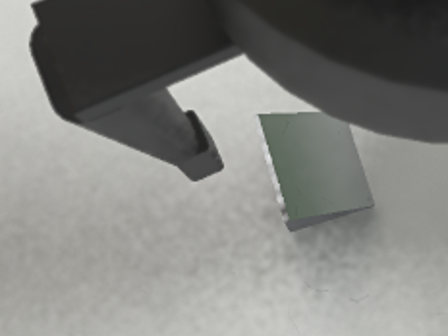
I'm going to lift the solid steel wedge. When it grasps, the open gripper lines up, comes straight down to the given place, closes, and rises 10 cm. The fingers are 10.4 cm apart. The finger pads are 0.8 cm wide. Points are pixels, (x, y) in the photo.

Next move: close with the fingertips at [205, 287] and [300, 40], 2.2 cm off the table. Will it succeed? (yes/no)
no
